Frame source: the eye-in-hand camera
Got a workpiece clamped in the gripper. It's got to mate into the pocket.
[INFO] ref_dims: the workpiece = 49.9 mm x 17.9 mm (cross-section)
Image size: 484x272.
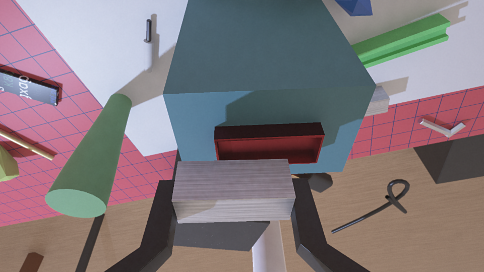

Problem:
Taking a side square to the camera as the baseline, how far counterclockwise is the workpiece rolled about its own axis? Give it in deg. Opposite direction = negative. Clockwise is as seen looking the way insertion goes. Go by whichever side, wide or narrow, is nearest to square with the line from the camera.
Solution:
-1
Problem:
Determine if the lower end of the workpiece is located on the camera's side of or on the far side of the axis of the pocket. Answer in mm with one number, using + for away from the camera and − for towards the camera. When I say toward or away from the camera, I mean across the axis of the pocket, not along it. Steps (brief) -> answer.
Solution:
Leading end at (233, 171), pocket at (268, 152)
Gap along the axis ≈ 12.1 mm
Pushed straight in, it lands at (232, 152)
Its miss has a component of 2.5 px towards the camera
Scale that way ≈ 1.28 px/mm
Offset = 2.5 / 1.28 = 2.0 mm
So: -2.0
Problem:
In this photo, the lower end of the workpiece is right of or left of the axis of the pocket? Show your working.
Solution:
Leading end at (233, 171), pocket at (268, 152)
Gap along the axis ≈ 12.1 mm
Pushed straight in, it lands at (232, 152)
Its miss has a component of 35.5 px left
Scale that way ≈ 1.96 px/mm
Offset = 35.5 / 1.96 = 18.1 mm
So: Left
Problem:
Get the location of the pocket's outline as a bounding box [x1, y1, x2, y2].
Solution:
[216, 137, 322, 166]
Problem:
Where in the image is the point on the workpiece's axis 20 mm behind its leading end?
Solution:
(234, 209)
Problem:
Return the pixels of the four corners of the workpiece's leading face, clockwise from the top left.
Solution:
(178, 160), (287, 158), (282, 181), (183, 184)
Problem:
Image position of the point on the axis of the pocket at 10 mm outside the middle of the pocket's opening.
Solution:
(270, 168)
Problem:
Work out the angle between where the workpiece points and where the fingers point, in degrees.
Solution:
3°
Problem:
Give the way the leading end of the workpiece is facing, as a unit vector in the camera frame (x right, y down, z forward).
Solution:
[-0.04, -0.70, 0.72]
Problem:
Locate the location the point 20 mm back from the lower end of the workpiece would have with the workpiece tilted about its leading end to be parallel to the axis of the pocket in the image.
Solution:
(233, 209)
